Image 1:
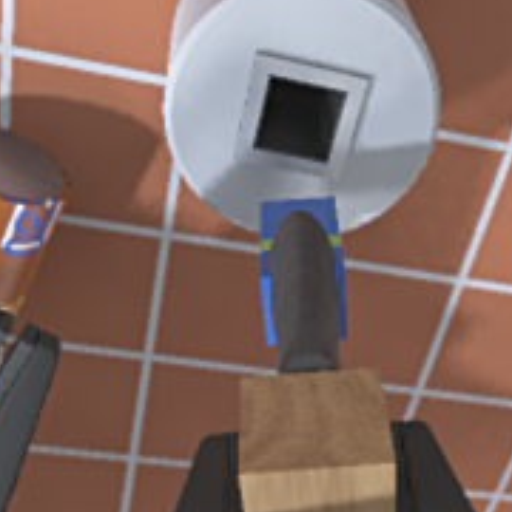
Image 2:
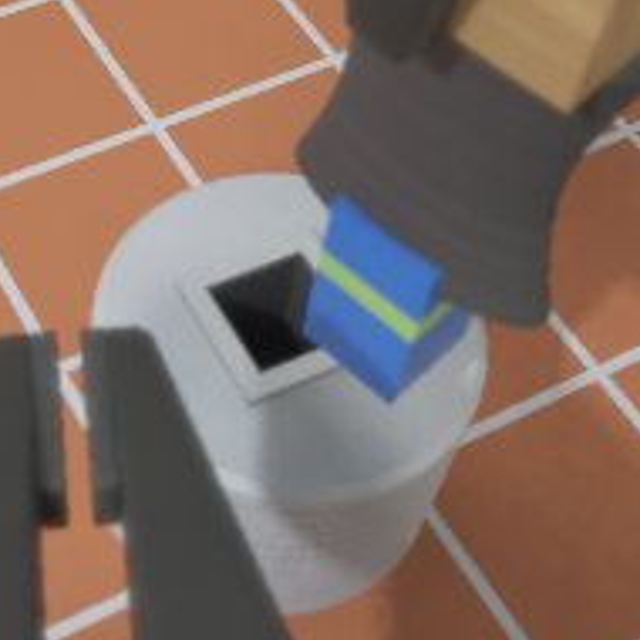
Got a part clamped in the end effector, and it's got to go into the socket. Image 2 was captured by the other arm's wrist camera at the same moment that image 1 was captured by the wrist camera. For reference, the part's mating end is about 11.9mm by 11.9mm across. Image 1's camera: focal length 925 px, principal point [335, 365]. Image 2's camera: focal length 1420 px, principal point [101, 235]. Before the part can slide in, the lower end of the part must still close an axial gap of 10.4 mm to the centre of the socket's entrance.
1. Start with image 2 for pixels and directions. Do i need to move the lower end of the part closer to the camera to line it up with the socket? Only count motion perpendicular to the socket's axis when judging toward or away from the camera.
no
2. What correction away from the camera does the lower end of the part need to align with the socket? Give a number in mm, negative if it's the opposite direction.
8
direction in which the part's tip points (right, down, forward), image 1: [-0.07, -0.63, 0.78]
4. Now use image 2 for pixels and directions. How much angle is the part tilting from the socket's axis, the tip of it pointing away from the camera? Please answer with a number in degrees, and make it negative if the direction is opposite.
1
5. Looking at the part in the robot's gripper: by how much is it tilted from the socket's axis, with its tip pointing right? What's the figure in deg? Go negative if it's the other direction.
1
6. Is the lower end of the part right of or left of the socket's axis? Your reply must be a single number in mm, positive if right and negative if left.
11
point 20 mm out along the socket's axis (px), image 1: [308, 176]
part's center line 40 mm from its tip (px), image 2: [461, 86]
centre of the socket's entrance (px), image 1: [299, 120]
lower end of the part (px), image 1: [299, 226]
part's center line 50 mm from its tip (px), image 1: [314, 433]
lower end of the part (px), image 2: [380, 343]
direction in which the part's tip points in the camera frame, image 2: [-0.01, 0.59, 0.81]
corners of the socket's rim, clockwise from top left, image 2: [209, 288], [299, 254], [353, 331], [261, 369]
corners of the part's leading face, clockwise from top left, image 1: [265, 201], [329, 196], [331, 251], [270, 255]
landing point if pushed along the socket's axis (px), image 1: [295, 196]
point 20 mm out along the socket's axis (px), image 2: [305, 202]
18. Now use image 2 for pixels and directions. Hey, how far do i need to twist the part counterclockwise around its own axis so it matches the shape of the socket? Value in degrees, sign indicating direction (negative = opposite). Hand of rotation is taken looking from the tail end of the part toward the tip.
-17
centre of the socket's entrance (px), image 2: [281, 310]
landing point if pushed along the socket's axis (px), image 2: [363, 394]
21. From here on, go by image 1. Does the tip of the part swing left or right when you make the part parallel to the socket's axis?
left
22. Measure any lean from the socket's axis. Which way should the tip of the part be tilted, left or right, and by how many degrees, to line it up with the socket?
Left, 2 degrees
